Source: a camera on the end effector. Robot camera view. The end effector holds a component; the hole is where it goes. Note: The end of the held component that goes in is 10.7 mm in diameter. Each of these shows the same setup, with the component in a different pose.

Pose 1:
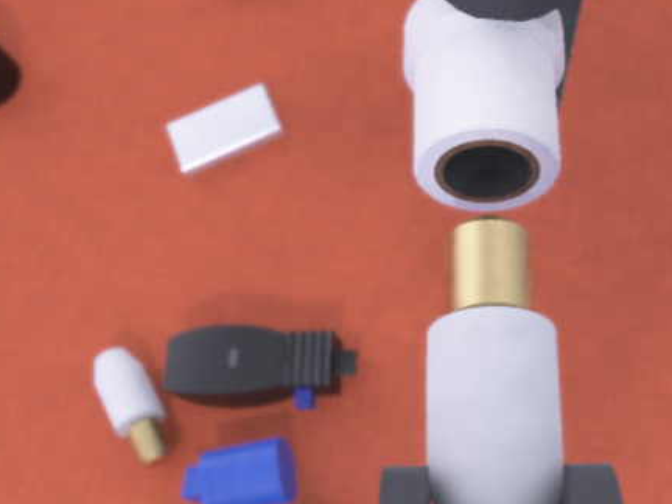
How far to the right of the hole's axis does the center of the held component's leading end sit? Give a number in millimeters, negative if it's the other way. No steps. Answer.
0.0
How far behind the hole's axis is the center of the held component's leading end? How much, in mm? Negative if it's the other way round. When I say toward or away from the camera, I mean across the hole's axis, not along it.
0.0
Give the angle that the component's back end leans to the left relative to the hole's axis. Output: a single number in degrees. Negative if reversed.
0.0
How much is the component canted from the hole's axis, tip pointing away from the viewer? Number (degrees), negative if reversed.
0.0

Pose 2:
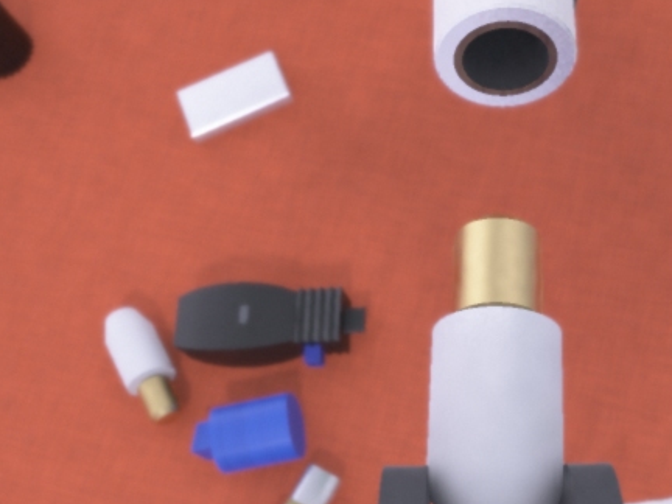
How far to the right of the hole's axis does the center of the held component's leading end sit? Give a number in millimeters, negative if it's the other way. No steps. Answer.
-1.7
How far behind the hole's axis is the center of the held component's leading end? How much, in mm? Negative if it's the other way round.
3.2
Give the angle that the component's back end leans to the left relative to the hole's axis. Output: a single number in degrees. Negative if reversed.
2.3
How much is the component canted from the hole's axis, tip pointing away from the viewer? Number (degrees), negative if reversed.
-1.7

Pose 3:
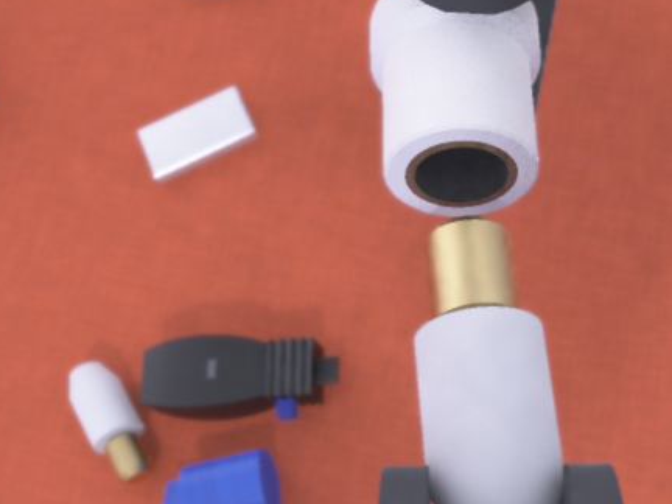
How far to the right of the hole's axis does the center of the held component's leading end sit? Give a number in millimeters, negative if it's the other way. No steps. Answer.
0.2
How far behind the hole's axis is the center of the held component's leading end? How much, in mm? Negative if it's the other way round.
4.8
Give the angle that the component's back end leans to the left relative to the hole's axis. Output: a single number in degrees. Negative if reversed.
-3.4
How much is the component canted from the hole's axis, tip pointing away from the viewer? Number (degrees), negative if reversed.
-0.5

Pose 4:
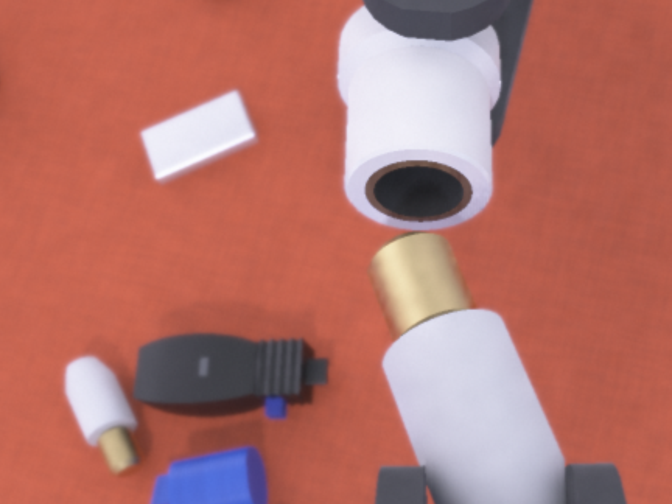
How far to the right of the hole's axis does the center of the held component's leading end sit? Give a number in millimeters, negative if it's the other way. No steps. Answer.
-1.6
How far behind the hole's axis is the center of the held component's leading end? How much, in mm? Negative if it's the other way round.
0.9
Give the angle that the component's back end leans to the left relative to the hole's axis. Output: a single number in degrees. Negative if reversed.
-19.6
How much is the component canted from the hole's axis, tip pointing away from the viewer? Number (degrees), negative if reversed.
3.4

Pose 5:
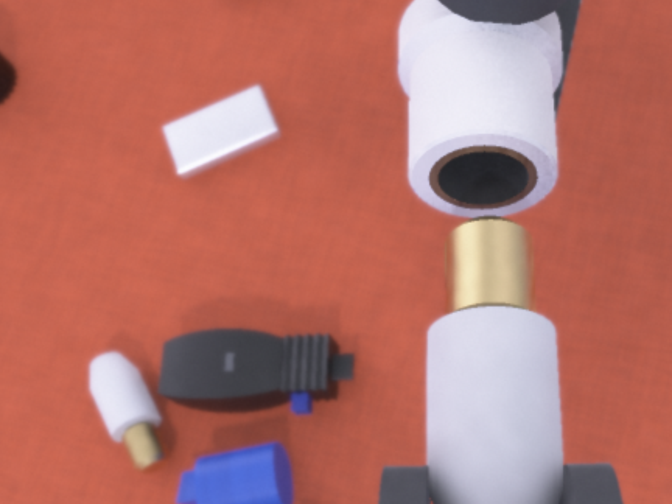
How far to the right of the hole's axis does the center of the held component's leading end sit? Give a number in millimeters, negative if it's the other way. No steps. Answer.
0.5
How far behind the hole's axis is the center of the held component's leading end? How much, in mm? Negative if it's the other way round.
1.7
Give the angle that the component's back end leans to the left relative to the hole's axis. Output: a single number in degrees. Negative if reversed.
0.0
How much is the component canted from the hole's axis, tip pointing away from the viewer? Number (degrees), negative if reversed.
0.0

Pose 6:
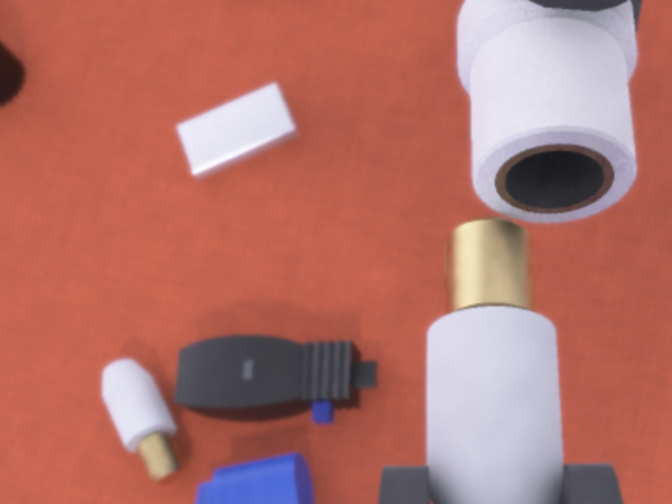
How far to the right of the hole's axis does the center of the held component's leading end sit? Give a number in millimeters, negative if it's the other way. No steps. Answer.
-8.0
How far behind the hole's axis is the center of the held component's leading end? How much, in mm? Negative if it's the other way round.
9.1
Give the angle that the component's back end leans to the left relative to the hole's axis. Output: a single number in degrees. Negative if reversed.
0.0
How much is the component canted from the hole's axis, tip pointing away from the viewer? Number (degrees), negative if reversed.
0.0

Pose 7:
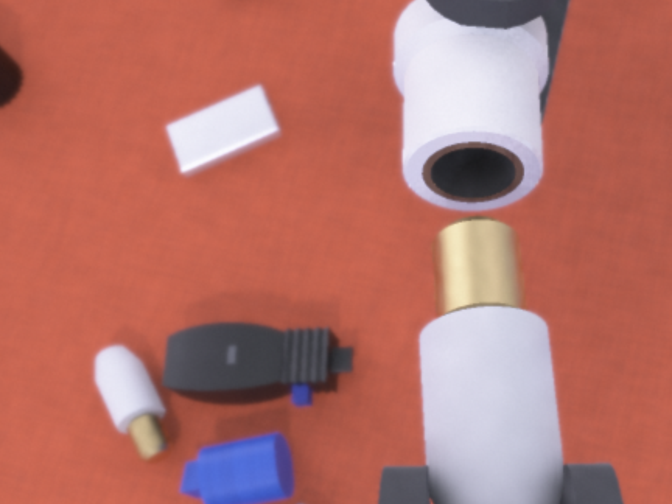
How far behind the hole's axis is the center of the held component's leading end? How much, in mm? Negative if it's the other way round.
-4.0
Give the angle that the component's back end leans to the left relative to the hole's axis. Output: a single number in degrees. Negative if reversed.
-3.3
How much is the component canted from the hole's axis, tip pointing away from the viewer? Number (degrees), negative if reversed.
-0.1
